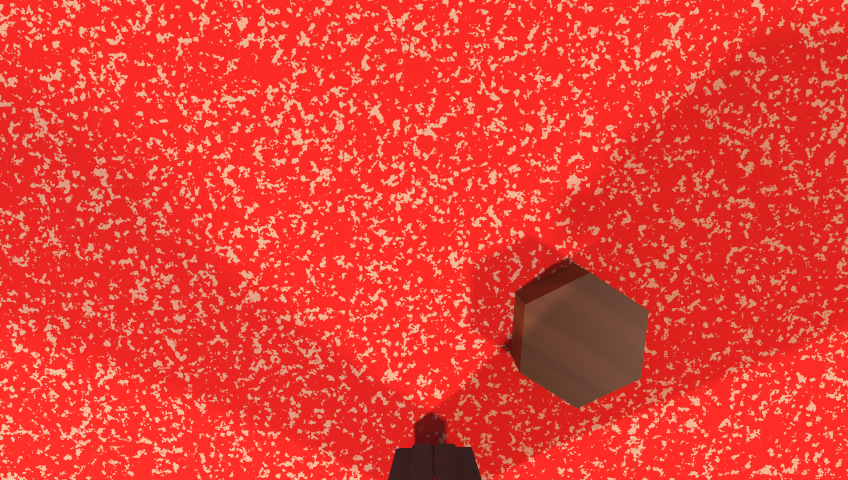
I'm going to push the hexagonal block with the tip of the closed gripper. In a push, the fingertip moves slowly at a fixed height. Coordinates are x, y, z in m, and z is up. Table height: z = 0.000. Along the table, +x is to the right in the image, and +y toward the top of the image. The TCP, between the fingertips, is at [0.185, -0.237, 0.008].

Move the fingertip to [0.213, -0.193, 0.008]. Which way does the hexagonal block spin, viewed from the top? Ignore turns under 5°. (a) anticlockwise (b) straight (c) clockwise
c

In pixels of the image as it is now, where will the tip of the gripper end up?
[531, 340]
